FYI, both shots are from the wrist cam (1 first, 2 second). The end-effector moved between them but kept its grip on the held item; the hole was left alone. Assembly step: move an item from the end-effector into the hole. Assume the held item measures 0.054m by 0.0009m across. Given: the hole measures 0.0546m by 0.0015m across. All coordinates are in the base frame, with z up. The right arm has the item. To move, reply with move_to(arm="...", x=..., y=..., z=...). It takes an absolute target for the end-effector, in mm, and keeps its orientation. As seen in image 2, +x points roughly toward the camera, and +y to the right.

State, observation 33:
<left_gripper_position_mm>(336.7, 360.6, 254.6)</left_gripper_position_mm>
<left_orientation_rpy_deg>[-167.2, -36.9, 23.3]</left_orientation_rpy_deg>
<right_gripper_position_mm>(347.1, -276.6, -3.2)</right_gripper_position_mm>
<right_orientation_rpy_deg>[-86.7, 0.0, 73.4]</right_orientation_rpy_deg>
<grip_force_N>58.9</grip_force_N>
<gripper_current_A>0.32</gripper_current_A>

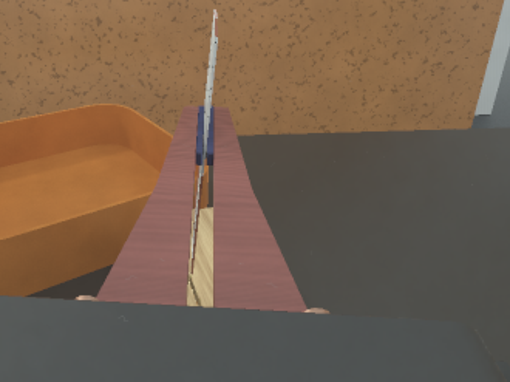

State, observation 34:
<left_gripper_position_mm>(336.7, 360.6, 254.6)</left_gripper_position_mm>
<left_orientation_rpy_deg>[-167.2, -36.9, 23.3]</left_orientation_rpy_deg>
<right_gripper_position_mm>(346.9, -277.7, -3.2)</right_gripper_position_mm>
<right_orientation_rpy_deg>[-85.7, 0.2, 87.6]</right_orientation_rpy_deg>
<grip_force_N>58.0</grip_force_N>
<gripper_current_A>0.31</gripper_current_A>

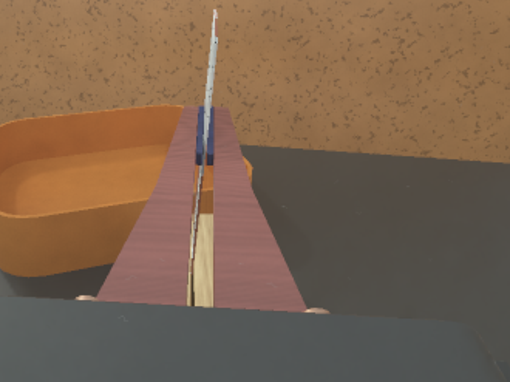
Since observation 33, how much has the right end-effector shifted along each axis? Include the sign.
(-0.2, -1.1, 0.0)

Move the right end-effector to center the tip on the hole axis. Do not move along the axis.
move_to(arm="right", x=356.0, y=-277.9, z=-3.2)

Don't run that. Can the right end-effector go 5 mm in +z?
move_to(arm="right", x=346.9, y=-277.7, z=1.8)
